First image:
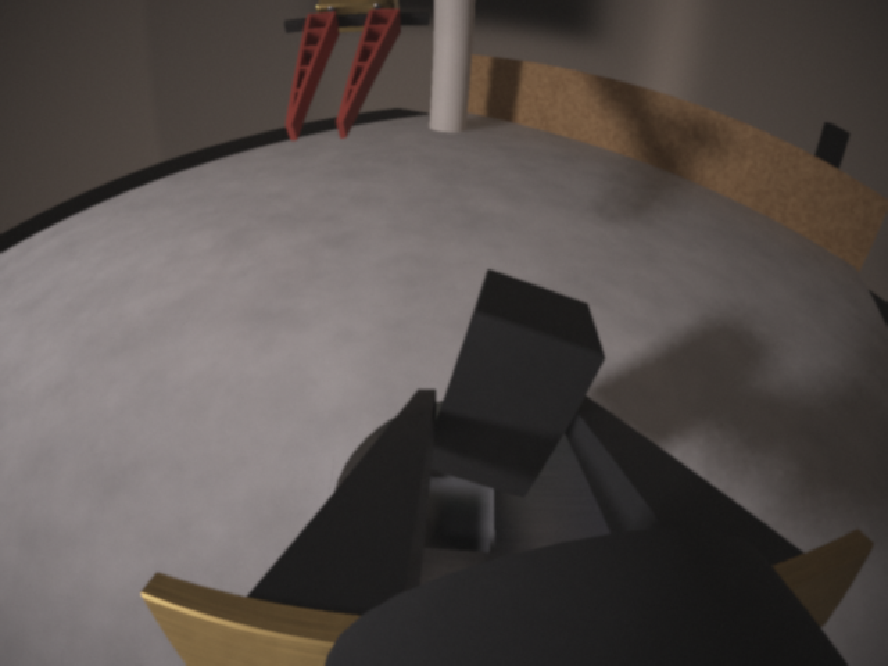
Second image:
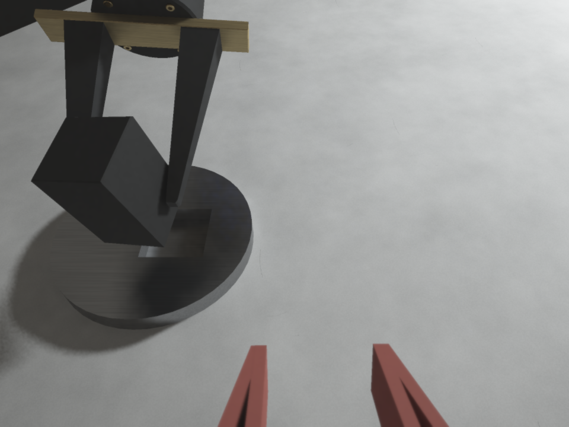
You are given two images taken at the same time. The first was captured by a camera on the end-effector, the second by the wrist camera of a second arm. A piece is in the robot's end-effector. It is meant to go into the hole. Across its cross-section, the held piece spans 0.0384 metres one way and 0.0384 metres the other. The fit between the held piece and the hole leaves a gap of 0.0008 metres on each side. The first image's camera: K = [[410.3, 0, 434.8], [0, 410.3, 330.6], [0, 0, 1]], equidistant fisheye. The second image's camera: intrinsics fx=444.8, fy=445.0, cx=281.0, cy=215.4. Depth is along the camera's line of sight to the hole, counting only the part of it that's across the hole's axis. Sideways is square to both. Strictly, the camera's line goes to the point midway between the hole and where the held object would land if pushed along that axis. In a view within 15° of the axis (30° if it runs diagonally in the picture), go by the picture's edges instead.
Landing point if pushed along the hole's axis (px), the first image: (469, 483)
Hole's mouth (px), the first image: (446, 505)
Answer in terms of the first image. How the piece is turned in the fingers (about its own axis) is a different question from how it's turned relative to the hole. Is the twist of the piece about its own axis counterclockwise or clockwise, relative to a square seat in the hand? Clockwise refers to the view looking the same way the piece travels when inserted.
Clockwise
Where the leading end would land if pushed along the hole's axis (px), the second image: (158, 246)
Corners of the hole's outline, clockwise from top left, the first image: (404, 462), (493, 469), (494, 552), (393, 544)
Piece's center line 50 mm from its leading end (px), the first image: (527, 338)
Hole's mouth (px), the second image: (176, 231)
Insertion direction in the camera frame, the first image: [-0.06, 0.77, 0.63]
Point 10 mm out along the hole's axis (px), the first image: (449, 495)
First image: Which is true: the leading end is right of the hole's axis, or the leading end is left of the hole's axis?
Right
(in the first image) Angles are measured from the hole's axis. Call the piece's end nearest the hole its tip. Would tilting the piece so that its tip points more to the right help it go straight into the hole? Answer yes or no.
yes
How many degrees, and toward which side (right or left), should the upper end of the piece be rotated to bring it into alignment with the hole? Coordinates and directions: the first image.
8° to the left
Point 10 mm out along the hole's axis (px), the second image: (173, 221)
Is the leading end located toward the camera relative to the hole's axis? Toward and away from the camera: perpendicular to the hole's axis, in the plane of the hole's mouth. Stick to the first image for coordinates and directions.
No
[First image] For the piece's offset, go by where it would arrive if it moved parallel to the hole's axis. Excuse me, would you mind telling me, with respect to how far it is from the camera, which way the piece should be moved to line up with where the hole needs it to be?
Nearer the camera
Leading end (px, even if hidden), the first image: (479, 447)
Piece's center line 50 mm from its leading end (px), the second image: (96, 163)
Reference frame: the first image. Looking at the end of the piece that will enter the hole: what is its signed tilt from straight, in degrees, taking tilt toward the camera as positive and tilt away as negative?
12°
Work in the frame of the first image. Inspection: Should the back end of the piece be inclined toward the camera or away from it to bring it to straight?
The back end should be inclined 12° toward the camera.
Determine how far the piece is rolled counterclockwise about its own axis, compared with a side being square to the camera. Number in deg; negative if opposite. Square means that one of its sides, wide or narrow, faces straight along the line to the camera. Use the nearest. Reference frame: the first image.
9
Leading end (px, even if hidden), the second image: (145, 215)
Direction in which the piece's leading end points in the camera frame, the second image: [0.22, 0.51, 0.83]
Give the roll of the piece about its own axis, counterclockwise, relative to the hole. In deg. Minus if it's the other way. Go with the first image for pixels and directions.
-10
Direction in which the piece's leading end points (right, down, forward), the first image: [-0.25, 0.84, 0.47]
